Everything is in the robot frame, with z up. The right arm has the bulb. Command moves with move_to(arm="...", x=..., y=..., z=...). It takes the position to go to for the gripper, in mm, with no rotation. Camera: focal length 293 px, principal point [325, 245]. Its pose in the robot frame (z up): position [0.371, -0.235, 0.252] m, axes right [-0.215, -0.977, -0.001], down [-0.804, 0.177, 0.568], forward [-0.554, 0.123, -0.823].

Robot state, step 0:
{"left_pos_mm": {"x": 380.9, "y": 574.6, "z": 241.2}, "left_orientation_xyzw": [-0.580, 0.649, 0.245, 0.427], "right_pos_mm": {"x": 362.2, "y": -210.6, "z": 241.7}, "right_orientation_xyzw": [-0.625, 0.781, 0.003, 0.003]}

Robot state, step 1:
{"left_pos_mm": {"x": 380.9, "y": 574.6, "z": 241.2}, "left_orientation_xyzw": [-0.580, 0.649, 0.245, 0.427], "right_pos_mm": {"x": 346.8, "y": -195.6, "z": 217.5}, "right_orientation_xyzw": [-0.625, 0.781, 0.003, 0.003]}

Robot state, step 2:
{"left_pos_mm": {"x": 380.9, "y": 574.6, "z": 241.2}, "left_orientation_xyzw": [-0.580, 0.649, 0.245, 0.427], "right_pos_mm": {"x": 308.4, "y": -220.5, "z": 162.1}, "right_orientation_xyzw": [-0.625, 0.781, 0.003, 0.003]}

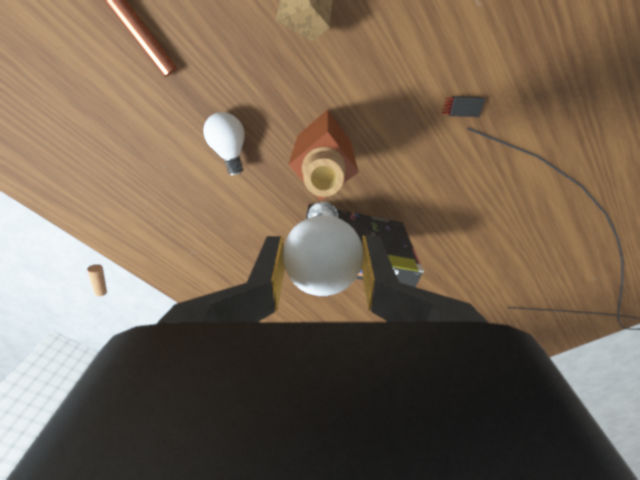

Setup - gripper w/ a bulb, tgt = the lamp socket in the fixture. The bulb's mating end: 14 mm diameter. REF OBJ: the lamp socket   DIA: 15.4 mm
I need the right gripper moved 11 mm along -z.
move_to(arm="right", x=308.4, y=-220.5, z=151.1)
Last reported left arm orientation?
[-0.580, 0.649, 0.245, 0.427]
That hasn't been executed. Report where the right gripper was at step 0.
{"x": 362.2, "y": -210.6, "z": 241.7}
